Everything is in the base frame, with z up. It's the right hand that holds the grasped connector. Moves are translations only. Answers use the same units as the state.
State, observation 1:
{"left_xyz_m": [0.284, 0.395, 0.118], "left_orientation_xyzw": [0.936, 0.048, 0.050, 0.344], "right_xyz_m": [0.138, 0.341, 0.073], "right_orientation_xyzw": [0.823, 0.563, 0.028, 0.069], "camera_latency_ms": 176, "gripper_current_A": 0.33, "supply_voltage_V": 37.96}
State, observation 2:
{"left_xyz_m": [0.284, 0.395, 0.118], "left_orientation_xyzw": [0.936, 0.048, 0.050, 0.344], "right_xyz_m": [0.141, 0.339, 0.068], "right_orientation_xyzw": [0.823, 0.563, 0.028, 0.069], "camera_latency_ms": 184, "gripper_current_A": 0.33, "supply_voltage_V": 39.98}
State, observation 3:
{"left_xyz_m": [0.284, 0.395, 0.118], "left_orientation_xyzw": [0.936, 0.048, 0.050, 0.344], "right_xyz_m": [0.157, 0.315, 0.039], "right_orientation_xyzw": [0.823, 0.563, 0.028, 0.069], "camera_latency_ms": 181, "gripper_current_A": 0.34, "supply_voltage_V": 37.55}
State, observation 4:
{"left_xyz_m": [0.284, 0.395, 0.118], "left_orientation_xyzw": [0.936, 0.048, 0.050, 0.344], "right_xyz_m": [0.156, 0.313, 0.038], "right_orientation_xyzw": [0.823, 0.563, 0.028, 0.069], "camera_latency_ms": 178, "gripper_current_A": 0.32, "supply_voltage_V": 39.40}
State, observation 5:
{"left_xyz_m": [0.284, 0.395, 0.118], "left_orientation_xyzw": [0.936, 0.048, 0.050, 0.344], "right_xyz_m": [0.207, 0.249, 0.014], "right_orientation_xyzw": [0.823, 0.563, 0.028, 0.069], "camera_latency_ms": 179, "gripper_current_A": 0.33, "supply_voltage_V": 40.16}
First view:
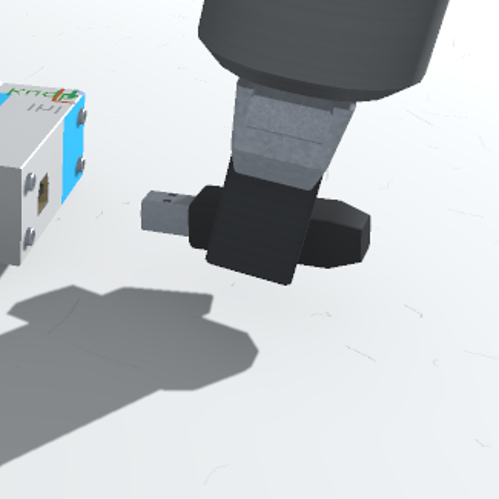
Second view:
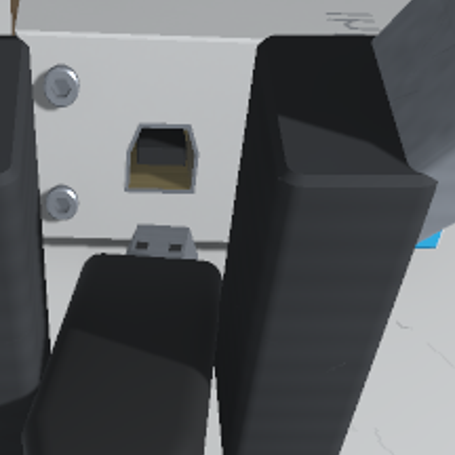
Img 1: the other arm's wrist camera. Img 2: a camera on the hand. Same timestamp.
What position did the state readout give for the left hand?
[0.284, 0.395, 0.118]
